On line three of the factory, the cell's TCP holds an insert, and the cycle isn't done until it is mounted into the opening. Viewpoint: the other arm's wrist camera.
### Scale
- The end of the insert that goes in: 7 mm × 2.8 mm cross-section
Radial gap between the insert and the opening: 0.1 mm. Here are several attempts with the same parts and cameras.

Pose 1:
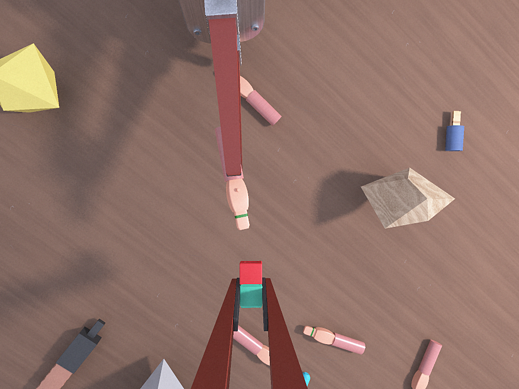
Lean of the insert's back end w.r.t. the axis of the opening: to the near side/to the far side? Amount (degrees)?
0°

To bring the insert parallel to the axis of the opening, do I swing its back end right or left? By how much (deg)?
10° right

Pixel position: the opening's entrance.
(250, 262)

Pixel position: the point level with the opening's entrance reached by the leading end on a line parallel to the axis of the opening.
(244, 262)

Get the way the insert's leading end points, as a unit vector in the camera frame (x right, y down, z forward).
[0.19, 0.98, -0.03]

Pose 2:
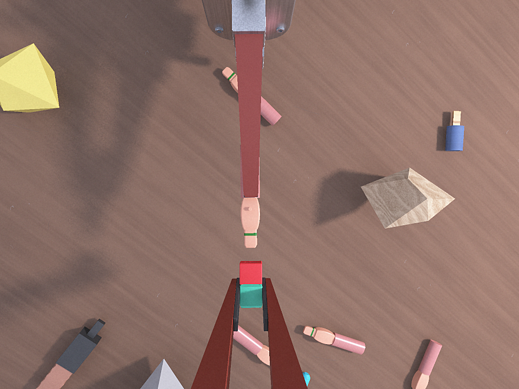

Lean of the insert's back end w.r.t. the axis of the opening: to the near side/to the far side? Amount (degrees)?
0°

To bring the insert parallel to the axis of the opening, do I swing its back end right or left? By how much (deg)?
0°

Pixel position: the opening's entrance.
(250, 262)

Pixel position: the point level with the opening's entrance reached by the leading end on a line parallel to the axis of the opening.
(250, 262)

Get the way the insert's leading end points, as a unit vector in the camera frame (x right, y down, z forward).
[0.01, 1.00, -0.03]

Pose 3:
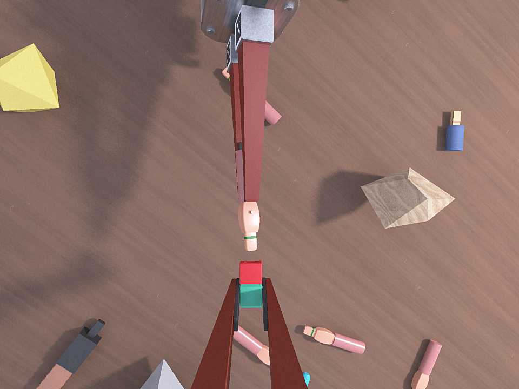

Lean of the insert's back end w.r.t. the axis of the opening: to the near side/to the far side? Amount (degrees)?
3° to the far side

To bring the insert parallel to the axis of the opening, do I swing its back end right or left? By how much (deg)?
3° right

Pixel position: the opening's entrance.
(250, 262)

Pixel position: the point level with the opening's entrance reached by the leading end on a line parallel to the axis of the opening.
(251, 261)

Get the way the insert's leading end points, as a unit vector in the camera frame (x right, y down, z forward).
[0.07, 0.99, -0.08]

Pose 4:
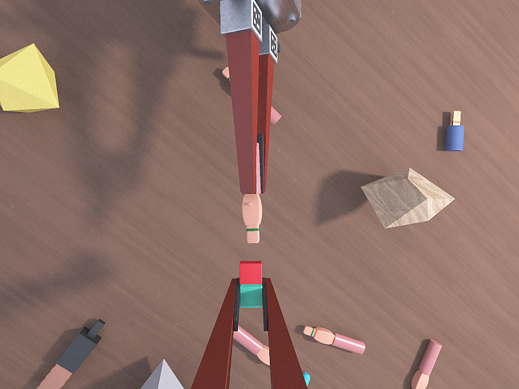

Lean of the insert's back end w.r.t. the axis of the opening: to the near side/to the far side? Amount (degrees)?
7° to the far side

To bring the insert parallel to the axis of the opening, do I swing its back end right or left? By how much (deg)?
1° right

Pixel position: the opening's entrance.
(250, 262)

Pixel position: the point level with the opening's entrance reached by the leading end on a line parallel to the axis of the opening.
(253, 262)

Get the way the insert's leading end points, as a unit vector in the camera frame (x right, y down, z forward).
[0.04, 0.99, -0.16]

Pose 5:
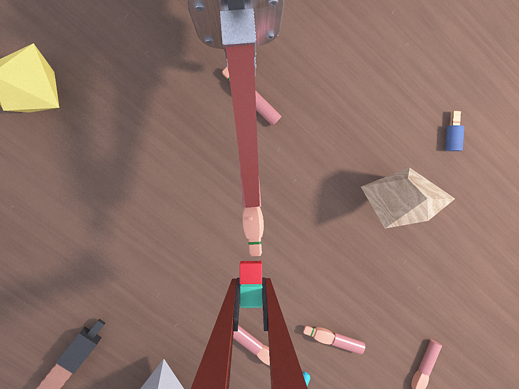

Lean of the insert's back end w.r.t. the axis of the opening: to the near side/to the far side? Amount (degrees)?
1° to the near side

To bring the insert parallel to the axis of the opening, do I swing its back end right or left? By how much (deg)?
4° right

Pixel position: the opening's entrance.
(250, 262)

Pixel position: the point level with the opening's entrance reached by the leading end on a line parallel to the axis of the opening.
(255, 261)

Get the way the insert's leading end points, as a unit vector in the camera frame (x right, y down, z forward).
[0.08, 1.00, -0.01]

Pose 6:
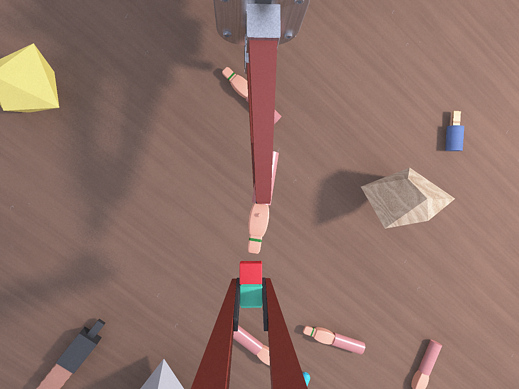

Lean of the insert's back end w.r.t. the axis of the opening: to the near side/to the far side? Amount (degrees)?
1° to the near side

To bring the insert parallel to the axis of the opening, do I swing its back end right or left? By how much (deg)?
10° left

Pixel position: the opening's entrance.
(250, 262)

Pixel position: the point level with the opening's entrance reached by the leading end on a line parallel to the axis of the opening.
(253, 261)

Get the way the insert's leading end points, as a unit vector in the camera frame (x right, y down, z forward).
[-0.16, 0.99, -0.02]

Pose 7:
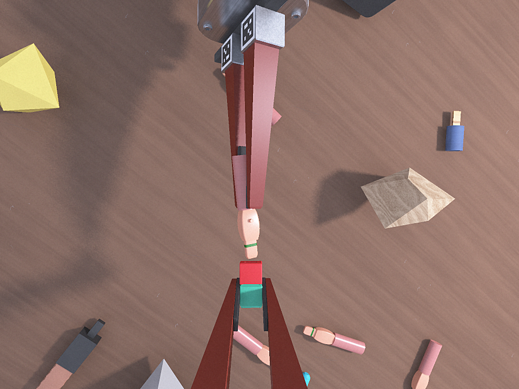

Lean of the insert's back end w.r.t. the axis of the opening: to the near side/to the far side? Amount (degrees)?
7° to the near side

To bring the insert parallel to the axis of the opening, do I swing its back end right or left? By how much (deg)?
5° right

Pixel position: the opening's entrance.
(250, 262)

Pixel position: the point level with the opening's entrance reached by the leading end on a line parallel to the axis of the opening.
(251, 261)

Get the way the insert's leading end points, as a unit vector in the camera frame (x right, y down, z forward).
[0.10, 0.99, 0.08]

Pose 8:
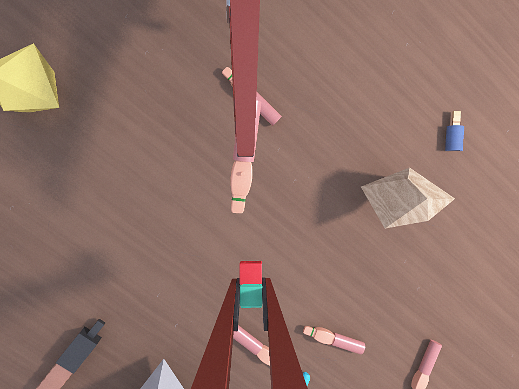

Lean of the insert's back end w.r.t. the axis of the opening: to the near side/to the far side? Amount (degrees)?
14° to the near side

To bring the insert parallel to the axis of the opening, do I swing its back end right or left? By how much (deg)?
7° left

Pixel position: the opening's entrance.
(250, 262)

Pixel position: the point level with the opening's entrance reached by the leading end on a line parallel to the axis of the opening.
(237, 265)

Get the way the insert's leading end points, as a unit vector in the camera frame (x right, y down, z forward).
[-0.13, 0.97, 0.21]
